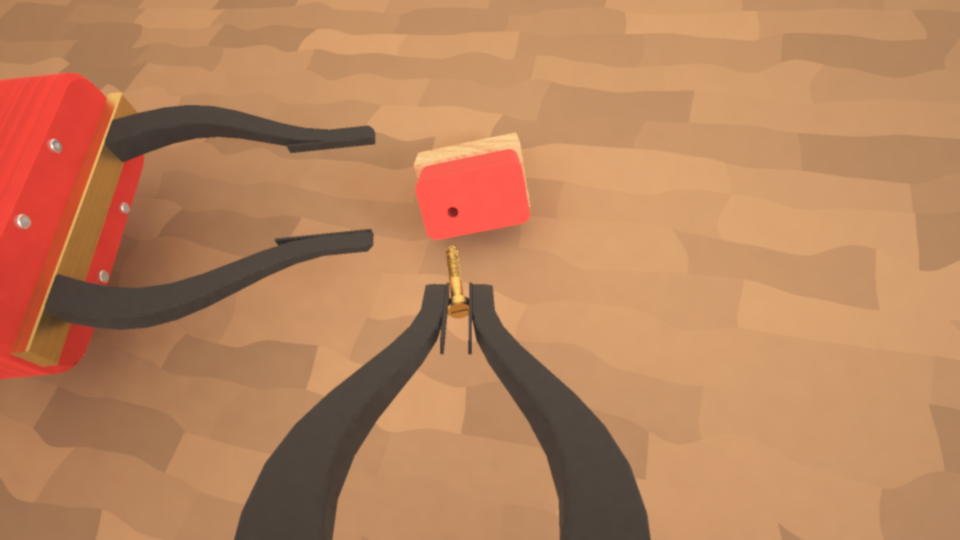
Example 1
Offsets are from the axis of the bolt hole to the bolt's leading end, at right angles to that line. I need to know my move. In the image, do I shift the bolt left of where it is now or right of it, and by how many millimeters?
Left of it, 0.8 mm
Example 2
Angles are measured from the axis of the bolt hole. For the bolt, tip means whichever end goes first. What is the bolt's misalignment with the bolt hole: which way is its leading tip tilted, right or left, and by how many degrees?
Left, 8 degrees
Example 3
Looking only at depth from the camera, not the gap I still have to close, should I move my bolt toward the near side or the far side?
Toward the near side.
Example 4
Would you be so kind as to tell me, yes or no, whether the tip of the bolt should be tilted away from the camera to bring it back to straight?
Yes
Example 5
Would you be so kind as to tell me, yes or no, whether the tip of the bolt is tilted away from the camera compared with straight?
No
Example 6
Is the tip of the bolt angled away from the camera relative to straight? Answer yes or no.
no
